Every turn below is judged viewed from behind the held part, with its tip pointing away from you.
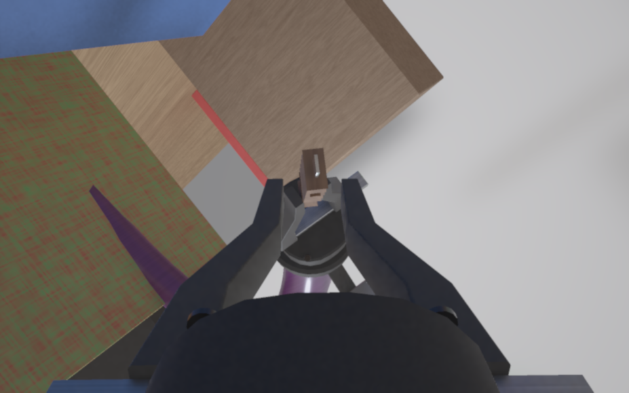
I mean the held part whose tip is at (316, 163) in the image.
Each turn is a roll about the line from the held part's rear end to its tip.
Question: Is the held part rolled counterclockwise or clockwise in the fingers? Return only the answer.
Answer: counterclockwise
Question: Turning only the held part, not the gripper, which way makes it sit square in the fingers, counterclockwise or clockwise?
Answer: clockwise
